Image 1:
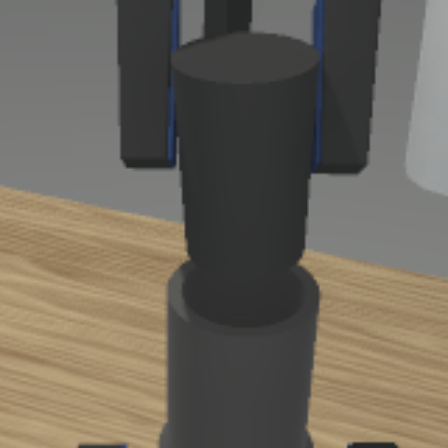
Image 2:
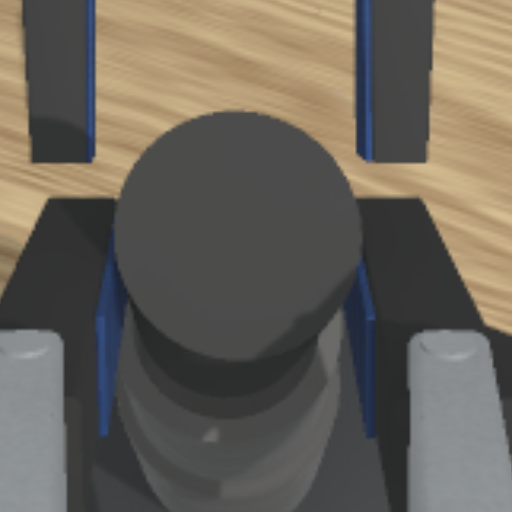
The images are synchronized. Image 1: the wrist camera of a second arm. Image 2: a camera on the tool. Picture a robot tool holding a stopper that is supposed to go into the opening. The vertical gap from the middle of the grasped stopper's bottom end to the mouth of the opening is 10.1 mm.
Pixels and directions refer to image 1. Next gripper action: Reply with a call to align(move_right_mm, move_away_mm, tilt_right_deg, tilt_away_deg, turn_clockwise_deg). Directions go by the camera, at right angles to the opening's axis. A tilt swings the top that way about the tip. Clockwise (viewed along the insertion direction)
align(0.0, 0.1, 3, -2, 0)
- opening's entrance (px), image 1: (243, 289)
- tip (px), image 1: (245, 246)
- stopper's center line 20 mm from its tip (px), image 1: (245, 151)
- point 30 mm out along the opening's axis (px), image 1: (249, 153)
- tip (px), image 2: (224, 302)
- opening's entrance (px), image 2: (225, 320)
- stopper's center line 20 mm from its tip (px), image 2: (230, 268)
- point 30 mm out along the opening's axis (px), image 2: (223, 263)
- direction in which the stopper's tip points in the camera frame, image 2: [0.01, 0.43, 0.90]
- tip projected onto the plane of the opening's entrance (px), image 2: (225, 319)
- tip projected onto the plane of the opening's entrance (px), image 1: (243, 290)
